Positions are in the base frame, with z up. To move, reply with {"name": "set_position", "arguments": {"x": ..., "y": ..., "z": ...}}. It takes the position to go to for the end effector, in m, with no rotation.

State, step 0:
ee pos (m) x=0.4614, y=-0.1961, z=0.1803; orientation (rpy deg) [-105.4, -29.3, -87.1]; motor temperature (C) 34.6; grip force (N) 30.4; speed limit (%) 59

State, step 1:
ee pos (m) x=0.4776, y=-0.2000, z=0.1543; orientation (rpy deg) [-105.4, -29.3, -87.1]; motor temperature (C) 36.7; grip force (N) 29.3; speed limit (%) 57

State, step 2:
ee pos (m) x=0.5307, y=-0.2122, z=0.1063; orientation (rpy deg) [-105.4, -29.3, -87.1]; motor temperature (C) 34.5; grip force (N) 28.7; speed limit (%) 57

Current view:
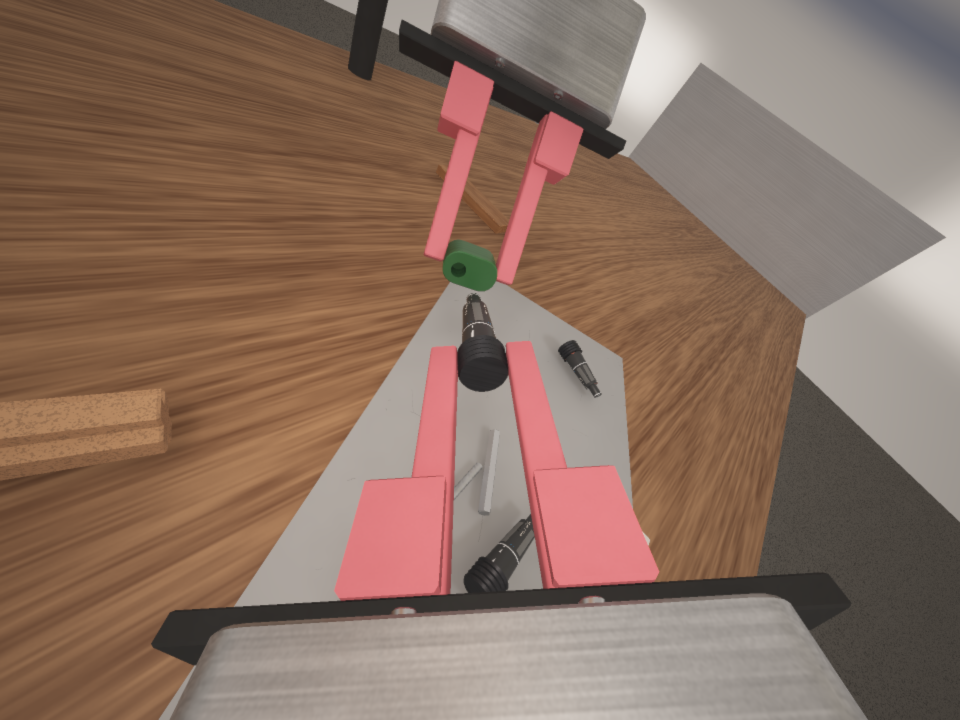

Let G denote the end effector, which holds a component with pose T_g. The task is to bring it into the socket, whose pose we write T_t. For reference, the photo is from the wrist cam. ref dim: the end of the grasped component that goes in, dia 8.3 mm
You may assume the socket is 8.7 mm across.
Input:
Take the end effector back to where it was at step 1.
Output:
{"name": "set_position", "arguments": {"x": 0.4776, "y": -0.2000, "z": 0.1543}}

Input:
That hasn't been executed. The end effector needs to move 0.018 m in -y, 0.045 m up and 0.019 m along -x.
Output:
{"name": "set_position", "arguments": {"x": 0.5117, "y": -0.2302, "z": 0.1513}}
